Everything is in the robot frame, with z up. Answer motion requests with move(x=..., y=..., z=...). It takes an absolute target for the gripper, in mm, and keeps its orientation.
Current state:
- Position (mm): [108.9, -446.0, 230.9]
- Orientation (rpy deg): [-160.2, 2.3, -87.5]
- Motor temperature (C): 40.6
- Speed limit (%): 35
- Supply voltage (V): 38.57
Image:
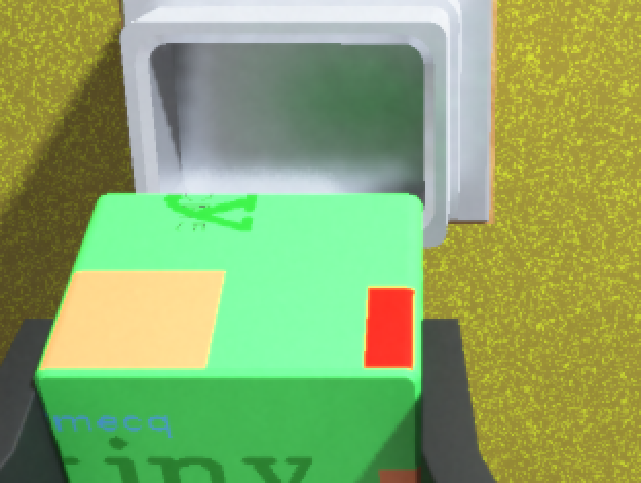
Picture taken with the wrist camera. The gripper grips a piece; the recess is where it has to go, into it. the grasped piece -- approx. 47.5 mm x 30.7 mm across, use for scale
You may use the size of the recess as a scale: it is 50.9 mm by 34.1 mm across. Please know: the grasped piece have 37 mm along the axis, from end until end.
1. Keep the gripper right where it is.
move(x=108.9, y=-446.0, z=230.9)

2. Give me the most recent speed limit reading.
35%
